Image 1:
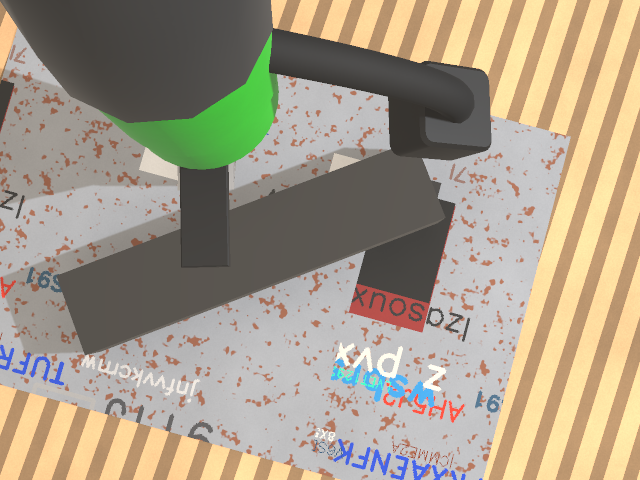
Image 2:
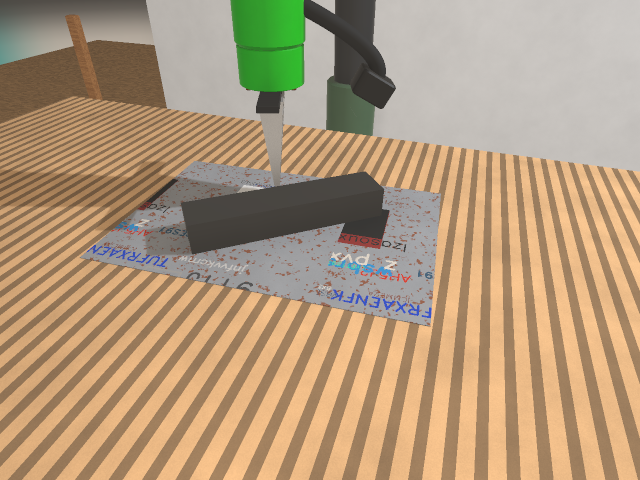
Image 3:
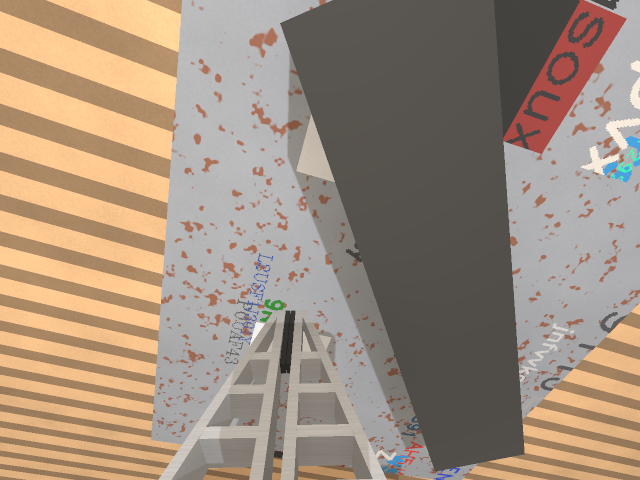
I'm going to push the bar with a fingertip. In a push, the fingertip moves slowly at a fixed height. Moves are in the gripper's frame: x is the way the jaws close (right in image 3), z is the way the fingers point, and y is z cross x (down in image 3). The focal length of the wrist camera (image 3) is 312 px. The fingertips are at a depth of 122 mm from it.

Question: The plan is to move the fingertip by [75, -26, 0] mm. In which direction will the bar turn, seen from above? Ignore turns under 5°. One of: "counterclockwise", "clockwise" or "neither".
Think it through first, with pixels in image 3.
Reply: The push goes from [291, 315] to [498, 255].
In image 3, it goes mostly right.
The center of mass is at [434, 293].
The push's line passes above the center of mass.
Pushing right, above the center of mass, turns it clockwise.
Answer: clockwise
